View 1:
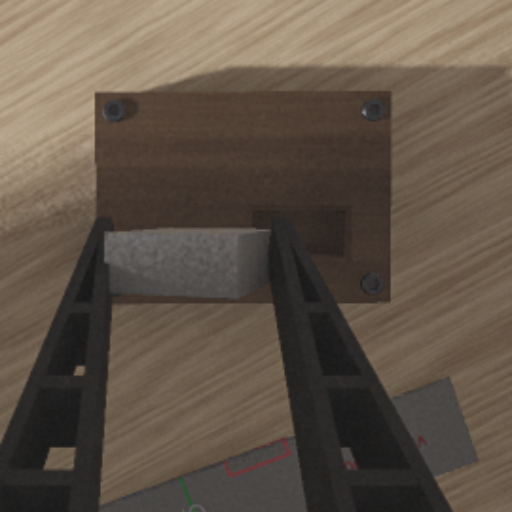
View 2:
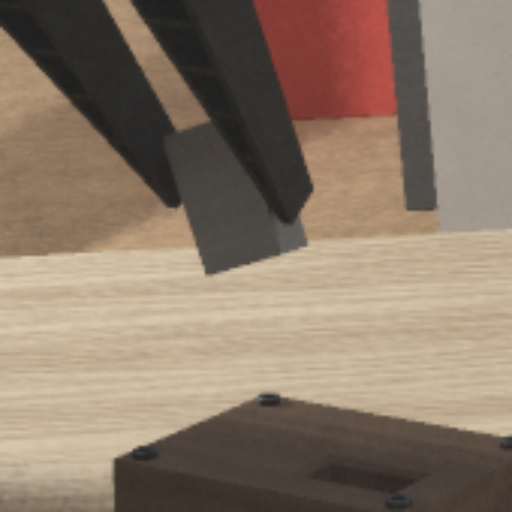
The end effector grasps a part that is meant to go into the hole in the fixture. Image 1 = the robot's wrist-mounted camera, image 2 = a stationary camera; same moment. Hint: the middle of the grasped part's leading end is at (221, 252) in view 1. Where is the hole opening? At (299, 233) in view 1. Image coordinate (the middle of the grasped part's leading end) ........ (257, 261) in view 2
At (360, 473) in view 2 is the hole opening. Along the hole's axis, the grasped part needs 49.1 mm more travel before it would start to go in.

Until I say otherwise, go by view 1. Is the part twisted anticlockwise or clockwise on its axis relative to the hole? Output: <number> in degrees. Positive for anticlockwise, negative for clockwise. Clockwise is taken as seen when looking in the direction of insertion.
0

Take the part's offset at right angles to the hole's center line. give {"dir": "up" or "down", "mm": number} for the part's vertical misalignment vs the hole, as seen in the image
{"dir": "down", "mm": 2.0}
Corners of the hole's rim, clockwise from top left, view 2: (297, 473), (330, 457), (423, 474), (391, 491)
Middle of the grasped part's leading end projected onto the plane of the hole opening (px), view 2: (264, 458)
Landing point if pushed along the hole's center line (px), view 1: (206, 240)

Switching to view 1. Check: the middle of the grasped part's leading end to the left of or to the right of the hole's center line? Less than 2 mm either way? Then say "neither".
Left
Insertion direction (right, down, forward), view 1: [0.00, -0.04, 1.00]

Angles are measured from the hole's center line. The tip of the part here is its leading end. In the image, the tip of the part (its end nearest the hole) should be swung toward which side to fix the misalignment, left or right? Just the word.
left

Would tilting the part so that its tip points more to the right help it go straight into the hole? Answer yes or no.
no

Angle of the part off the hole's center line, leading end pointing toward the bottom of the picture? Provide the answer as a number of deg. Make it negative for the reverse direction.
0
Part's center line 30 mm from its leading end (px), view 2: (218, 139)
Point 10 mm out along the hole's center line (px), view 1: (306, 235)
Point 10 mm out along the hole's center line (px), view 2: (359, 433)
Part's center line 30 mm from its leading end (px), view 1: (177, 262)

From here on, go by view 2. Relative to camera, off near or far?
Far
